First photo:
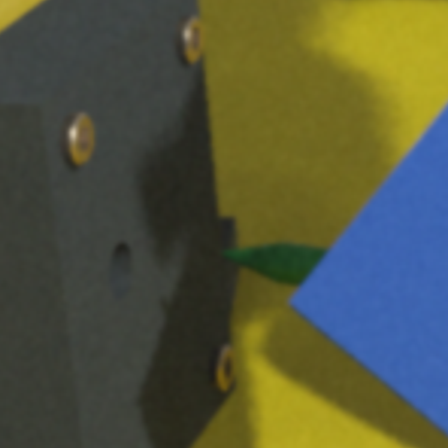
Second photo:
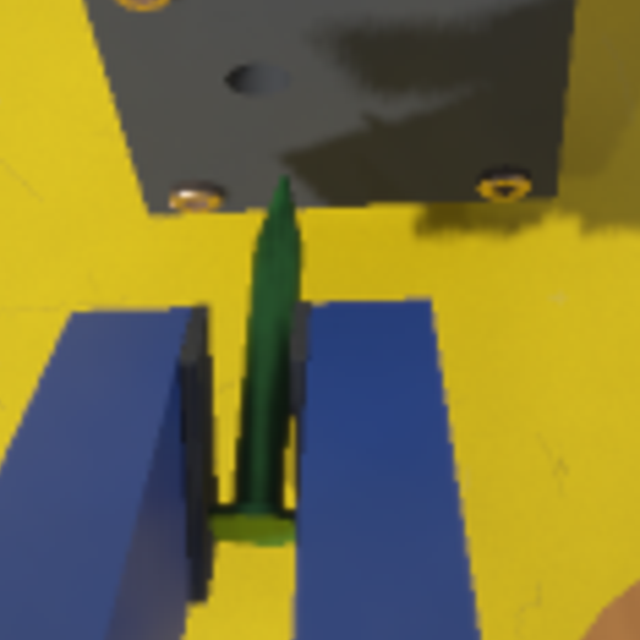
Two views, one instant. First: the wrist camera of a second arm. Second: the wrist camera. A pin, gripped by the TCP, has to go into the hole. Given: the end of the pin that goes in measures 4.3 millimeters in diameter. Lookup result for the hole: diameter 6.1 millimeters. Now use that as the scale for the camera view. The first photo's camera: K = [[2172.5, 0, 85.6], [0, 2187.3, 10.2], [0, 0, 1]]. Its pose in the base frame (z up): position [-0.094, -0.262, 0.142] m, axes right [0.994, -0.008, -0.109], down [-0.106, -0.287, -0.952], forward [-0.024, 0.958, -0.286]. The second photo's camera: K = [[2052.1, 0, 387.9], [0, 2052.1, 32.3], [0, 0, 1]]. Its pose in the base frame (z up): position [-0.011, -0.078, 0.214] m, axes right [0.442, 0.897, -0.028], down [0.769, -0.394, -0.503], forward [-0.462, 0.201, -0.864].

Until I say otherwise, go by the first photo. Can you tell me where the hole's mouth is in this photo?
(120, 271)

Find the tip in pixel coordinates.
(223, 253)

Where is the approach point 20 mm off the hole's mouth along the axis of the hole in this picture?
(303, 285)

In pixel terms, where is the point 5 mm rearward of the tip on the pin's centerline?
(268, 260)

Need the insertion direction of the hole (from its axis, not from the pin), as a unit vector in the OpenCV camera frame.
[-0.91, -0.02, 0.41]

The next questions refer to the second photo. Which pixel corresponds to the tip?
(284, 177)

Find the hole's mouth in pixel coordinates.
(258, 79)

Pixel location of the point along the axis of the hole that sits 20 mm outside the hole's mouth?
(259, 284)

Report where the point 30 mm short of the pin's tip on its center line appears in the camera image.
(256, 519)

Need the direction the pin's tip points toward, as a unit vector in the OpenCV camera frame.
[0.05, -0.88, 0.47]

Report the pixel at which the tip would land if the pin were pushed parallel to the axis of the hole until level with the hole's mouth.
(283, 69)

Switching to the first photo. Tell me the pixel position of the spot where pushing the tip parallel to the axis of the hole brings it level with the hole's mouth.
(127, 247)

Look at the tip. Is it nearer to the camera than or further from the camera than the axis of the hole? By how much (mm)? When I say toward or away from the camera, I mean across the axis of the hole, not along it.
Further, 1.4 mm

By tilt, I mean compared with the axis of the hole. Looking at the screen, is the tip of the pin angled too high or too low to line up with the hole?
Too high

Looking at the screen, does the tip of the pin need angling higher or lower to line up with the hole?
Lower

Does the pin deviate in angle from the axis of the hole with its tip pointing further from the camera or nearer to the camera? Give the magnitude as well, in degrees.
Further, 4 degrees

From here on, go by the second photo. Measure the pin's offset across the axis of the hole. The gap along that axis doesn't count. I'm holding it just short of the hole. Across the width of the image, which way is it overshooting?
To the right.

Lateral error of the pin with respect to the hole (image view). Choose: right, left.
Right
